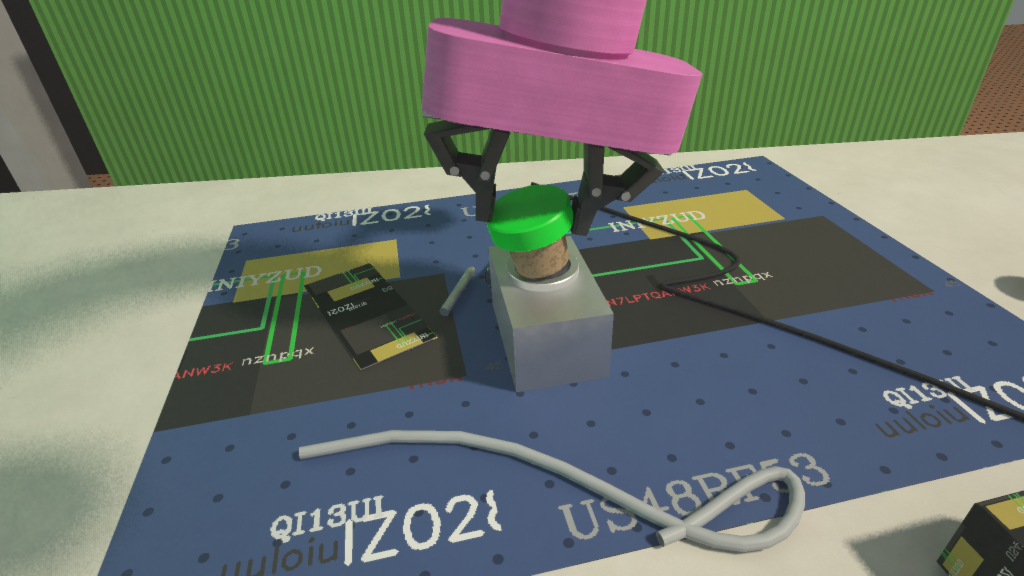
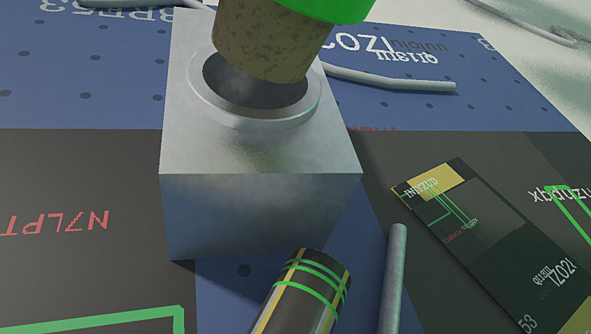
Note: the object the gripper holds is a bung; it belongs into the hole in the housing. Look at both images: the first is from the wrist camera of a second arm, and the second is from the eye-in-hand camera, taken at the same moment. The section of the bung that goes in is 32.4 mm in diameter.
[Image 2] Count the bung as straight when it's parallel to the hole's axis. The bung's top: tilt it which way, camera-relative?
Toward the camera.

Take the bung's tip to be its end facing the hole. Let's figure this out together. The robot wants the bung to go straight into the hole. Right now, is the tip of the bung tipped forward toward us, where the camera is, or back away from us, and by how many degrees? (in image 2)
Forward toward us, 4 degrees.

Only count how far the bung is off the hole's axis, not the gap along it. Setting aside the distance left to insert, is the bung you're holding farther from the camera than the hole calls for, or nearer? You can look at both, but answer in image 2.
Farther

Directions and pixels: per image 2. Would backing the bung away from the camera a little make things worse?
Yes

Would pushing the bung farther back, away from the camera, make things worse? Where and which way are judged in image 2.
Yes

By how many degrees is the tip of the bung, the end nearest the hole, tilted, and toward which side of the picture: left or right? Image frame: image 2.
13° to the left

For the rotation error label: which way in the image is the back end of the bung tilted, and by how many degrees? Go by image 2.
Right, 13°
